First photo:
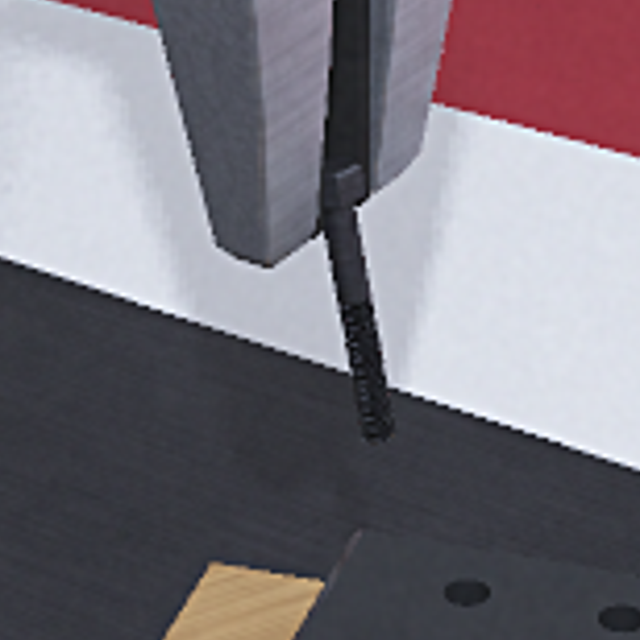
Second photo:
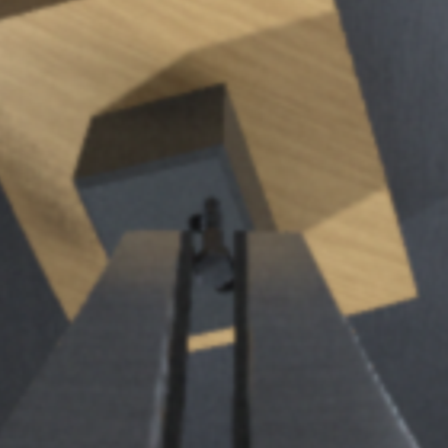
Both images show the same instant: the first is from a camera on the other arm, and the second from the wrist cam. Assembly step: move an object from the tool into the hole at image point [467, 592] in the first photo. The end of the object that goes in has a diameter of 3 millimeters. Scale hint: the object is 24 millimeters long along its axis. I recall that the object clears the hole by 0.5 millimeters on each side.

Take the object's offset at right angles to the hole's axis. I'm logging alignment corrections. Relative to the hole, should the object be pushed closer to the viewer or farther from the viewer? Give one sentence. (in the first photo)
It should be pushed closer to the viewer.
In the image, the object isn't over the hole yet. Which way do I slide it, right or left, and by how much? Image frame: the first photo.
Right, 7.6 mm
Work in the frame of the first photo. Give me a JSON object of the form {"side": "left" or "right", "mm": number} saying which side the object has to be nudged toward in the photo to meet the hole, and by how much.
{"side": "right", "mm": 7.6}
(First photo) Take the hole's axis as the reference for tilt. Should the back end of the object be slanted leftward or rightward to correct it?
It should be slanted rightward.
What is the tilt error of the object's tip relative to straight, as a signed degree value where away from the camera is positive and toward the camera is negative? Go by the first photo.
-10°
